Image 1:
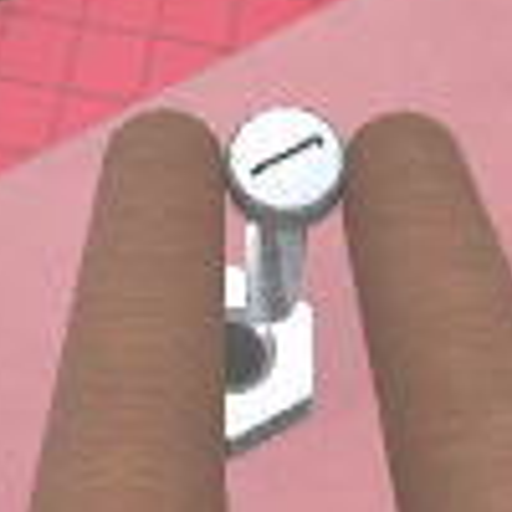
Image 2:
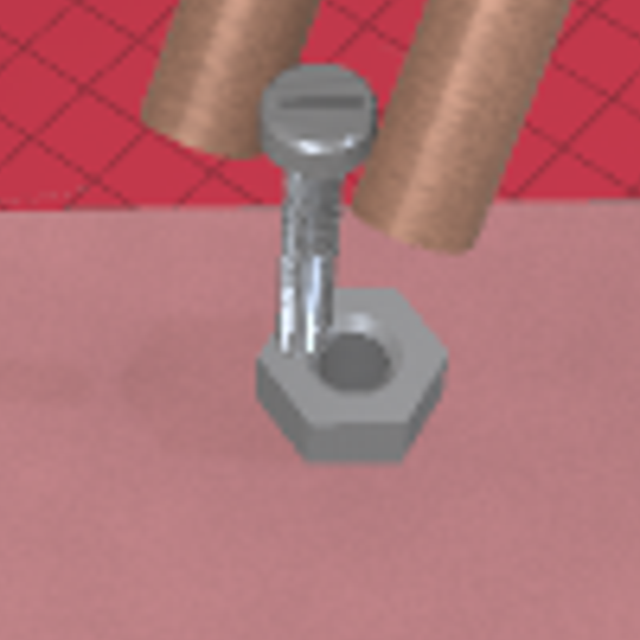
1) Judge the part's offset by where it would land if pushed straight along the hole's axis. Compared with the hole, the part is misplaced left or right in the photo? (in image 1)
Right
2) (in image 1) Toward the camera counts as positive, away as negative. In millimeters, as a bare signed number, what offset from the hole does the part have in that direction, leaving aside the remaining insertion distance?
-3.5
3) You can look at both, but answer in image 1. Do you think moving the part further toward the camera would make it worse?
No
